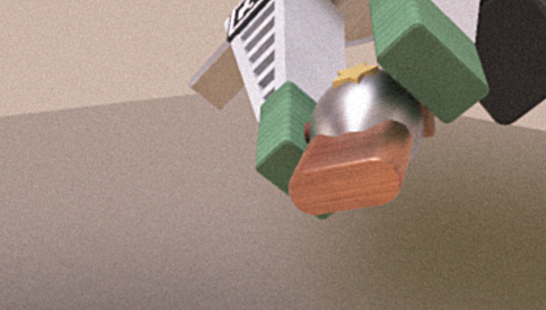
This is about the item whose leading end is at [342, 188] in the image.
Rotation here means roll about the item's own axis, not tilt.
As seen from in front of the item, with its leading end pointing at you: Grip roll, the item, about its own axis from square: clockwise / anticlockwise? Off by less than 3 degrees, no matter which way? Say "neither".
clockwise
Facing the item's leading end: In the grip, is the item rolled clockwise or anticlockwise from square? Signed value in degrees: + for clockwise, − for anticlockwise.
29
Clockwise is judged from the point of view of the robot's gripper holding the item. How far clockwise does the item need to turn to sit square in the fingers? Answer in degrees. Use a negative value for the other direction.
29
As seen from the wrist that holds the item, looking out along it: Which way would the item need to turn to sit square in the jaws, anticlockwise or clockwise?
clockwise
